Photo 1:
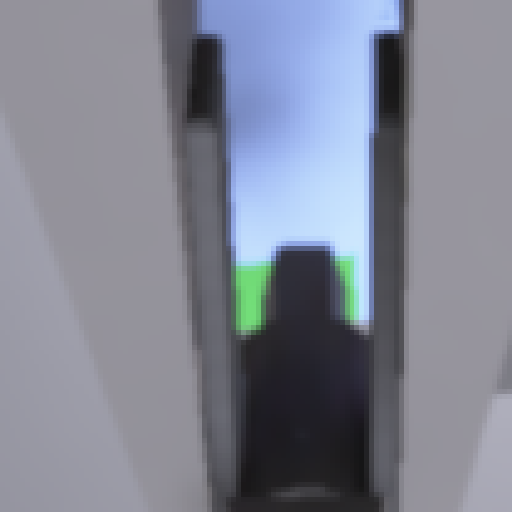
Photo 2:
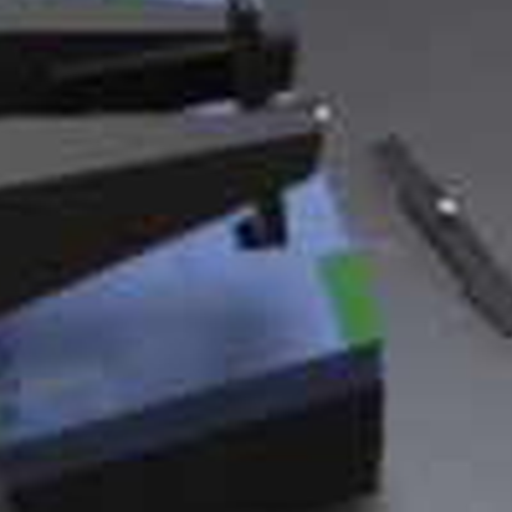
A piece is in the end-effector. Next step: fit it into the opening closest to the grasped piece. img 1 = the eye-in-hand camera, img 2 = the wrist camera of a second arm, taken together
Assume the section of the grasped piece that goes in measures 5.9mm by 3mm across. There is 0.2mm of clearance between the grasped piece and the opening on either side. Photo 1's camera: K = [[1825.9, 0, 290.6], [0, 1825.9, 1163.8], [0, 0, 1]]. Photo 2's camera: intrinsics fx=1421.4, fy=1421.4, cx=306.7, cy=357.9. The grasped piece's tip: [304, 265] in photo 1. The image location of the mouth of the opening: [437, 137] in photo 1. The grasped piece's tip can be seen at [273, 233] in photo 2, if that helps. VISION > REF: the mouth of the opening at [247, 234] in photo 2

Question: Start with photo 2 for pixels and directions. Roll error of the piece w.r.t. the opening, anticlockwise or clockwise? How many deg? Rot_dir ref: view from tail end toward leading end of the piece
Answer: Clockwise, 3°
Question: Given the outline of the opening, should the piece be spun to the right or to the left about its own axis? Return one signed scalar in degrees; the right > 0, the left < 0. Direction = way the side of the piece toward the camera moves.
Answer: +3
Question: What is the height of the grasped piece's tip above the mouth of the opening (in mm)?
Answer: 15.8 mm
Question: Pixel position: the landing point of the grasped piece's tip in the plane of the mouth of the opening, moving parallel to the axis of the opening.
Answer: [279, 292]
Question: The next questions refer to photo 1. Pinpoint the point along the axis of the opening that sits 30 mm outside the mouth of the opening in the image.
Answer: [463, 324]
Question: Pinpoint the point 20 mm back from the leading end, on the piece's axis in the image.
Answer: [305, 403]
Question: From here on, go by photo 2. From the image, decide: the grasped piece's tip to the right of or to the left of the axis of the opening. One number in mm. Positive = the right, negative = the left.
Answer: +3.4
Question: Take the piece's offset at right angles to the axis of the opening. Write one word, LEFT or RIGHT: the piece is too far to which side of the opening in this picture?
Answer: RIGHT
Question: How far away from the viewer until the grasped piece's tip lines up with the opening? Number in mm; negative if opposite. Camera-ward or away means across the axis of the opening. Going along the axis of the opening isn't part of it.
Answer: +9.6
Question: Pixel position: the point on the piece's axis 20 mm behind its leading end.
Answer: [261, 143]
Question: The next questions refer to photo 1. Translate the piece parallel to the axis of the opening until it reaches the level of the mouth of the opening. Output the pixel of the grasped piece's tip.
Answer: [303, 173]
